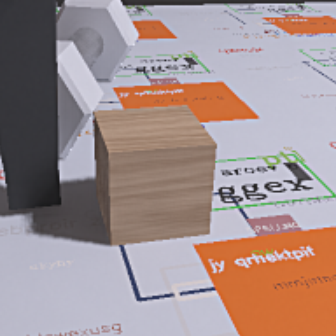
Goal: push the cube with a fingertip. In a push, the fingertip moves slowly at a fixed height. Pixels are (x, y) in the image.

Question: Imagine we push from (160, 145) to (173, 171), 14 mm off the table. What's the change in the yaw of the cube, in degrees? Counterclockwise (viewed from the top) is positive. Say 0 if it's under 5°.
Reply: -9
